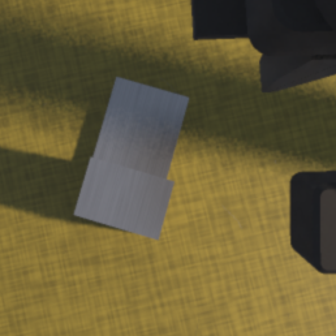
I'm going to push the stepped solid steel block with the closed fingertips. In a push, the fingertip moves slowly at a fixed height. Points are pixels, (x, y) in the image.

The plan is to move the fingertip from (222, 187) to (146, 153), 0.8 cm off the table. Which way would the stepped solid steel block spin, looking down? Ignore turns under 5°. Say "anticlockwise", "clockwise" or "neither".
anticlockwise

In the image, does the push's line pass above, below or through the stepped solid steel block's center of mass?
Above it

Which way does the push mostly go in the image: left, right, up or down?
left
